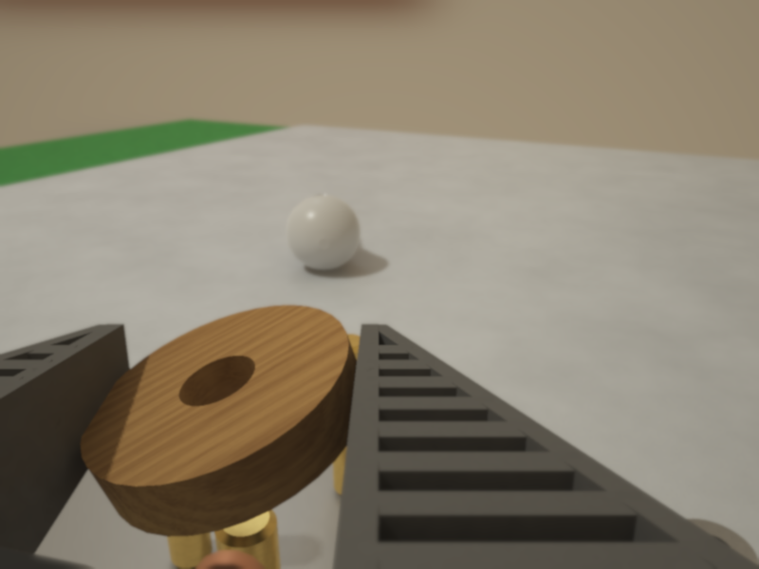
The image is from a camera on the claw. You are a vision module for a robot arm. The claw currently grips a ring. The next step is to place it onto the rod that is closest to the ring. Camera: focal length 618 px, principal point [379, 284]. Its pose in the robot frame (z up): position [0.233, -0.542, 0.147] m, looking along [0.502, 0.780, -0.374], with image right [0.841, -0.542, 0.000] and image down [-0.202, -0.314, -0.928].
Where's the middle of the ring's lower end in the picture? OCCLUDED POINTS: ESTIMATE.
[240, 426]
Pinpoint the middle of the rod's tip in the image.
[245, 518]
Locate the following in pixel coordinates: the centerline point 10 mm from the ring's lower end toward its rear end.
[219, 383]
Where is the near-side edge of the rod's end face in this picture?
[247, 535]
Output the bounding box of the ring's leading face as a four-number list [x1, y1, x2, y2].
[111, 348, 365, 537]
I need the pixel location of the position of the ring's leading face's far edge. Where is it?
[233, 362]
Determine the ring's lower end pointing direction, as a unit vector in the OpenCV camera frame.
[0.27, 0.85, 0.45]
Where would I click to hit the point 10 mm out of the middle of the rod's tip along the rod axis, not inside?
[241, 477]
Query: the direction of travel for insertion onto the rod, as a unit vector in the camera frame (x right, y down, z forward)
[0.00, 0.93, 0.37]
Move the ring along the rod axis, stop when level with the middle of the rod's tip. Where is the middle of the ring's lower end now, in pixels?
[250, 521]
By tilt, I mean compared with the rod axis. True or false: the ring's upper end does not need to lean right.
false
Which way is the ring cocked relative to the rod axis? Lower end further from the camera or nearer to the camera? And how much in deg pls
1.2° further
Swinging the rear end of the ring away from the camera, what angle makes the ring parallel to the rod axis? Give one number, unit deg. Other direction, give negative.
+1.2
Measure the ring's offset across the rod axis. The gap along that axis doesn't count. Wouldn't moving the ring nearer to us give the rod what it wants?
No
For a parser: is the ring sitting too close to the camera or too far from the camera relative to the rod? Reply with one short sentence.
It is too close to the camera.
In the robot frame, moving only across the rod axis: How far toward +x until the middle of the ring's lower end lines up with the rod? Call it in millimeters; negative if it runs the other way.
-0.5
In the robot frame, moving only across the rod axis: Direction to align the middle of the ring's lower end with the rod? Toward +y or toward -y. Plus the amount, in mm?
1.1 mm +y
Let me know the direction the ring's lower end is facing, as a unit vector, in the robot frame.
[0.28, -0.07, -0.96]
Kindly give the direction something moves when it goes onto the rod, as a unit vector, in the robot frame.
[0.00, 0.00, -1.00]
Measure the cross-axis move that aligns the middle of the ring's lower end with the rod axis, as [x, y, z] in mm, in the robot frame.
[-0.5, 1.1, 0.0]
